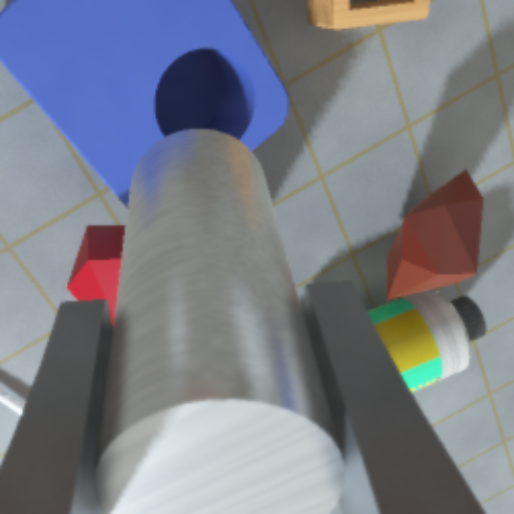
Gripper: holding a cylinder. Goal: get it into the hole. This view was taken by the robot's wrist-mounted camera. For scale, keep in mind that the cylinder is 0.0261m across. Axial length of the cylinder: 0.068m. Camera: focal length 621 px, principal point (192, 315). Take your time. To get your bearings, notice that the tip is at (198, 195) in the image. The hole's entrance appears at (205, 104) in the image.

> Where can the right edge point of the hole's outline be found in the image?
(255, 102)
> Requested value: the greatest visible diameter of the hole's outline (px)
109
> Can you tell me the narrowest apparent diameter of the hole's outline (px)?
100
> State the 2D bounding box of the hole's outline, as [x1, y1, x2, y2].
[154, 48, 254, 156]
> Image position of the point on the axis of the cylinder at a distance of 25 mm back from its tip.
(203, 266)
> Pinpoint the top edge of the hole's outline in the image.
(206, 48)
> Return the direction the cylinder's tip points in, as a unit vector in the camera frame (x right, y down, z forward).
[-0.03, -0.60, 0.80]
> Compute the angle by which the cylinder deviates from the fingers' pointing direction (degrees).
0
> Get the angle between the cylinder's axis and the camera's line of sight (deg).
26
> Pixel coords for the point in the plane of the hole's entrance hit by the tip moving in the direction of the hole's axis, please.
(147, 130)
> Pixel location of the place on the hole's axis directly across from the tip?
(281, 157)
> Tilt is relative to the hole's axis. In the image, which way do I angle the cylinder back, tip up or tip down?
Tip down
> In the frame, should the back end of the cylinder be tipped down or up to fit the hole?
up
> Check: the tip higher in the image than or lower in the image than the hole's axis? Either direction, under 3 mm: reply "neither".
Lower
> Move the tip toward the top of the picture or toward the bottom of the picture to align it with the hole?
Up
